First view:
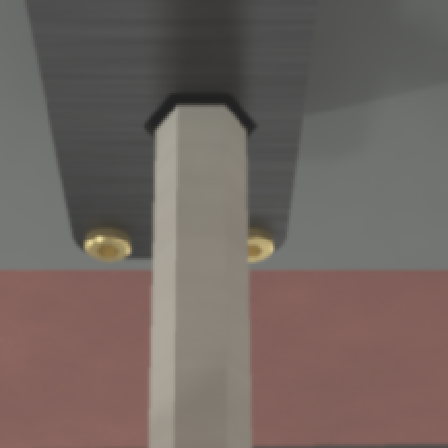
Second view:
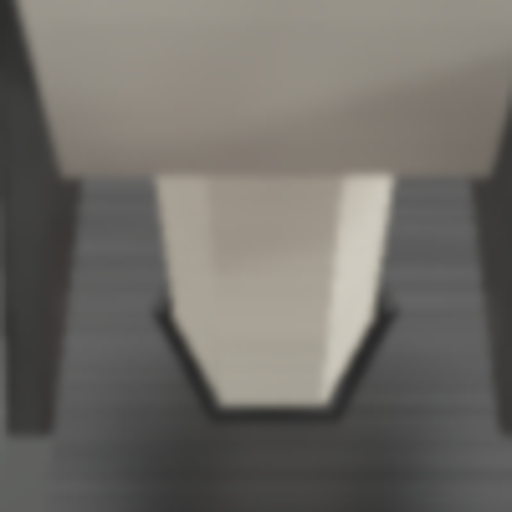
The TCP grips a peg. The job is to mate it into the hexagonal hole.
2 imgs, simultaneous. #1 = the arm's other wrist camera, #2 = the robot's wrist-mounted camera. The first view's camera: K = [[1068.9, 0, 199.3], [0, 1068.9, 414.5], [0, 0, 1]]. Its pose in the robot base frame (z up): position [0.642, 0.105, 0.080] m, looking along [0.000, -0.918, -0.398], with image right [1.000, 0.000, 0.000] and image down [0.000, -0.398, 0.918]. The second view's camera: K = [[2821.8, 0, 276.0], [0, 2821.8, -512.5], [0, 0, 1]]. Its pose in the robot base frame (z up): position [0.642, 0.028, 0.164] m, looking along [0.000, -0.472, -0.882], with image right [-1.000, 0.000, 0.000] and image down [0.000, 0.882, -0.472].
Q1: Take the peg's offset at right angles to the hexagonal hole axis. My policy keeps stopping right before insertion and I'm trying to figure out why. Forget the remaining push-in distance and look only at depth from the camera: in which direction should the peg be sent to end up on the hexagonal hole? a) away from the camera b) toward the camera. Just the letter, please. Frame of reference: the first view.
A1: a
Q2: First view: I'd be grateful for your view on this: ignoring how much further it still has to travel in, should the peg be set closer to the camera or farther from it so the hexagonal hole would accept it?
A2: farther
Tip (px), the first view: [201, 131]
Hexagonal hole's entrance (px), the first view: [200, 126]
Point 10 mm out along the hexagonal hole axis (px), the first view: [200, 189]
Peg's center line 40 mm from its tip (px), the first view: [200, 411]
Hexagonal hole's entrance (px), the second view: [275, 309]
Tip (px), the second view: [273, 317]
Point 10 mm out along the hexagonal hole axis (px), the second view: [275, 272]
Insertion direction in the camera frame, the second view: [0.00, 0.47, 0.88]
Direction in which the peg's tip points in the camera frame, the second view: [0.00, 0.47, 0.88]
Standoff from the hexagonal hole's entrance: 1.3 mm
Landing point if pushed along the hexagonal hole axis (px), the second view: [273, 322]
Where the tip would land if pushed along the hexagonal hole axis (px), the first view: [201, 122]
